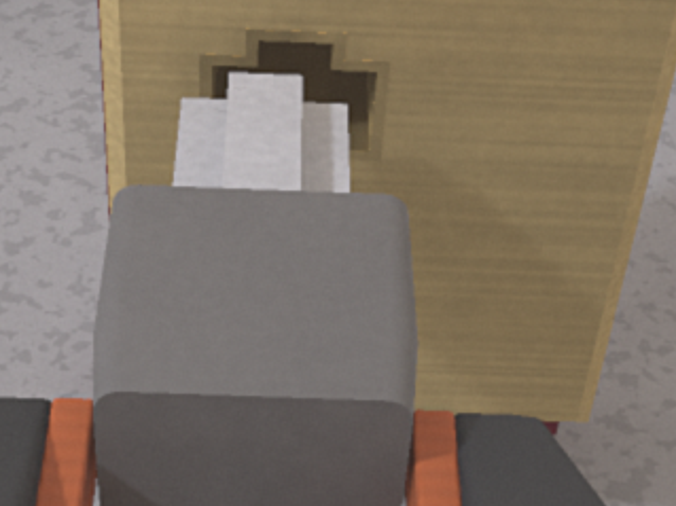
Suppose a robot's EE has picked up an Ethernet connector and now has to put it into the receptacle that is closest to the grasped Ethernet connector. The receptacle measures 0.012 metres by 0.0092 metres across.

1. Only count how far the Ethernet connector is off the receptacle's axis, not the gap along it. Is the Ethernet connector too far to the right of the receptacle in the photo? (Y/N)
N
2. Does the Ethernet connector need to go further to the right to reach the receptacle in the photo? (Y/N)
Y
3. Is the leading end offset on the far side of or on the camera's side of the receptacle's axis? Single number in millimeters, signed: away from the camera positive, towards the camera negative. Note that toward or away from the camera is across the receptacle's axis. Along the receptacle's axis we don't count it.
-0.5
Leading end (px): [263, 138]
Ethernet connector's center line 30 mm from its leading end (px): [252, 438]
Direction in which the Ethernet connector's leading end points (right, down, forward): [0.00, -0.70, 0.72]
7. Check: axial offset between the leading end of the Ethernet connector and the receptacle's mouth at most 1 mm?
No
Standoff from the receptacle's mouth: 4.6 mm
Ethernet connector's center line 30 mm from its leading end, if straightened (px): [252, 438]
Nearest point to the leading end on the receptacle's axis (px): [292, 144]
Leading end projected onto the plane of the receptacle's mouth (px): [264, 102]
